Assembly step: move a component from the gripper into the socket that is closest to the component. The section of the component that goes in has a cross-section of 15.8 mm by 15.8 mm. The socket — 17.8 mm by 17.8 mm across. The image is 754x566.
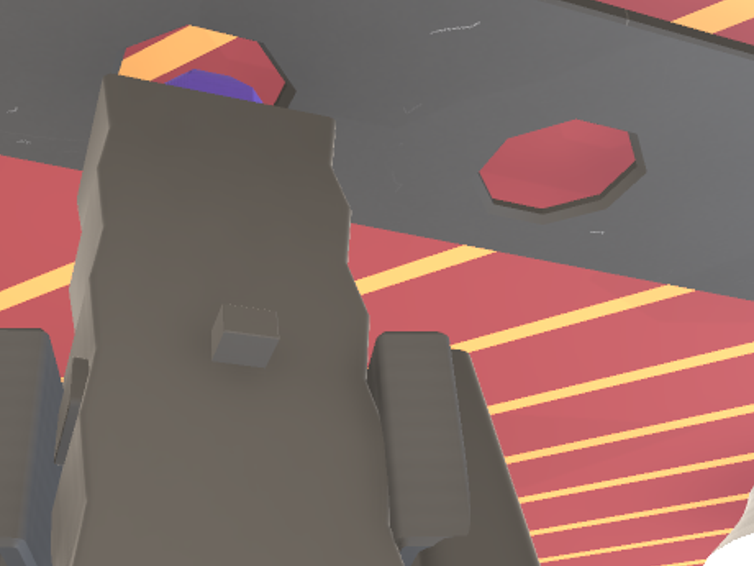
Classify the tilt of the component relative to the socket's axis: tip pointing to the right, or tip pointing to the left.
left

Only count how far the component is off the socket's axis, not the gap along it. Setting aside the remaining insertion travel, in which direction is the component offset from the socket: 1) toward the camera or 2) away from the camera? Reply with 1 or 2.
2

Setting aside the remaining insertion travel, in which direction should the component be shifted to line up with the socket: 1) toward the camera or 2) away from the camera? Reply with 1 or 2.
1
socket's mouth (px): (199, 95)
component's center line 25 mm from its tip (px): (206, 278)
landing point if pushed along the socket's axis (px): (201, 100)
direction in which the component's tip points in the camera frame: [-0.07, -0.75, 0.65]

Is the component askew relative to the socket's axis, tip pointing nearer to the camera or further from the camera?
further

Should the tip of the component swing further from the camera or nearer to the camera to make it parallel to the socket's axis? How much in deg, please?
nearer, 11°
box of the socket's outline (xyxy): [114, 34, 283, 148]
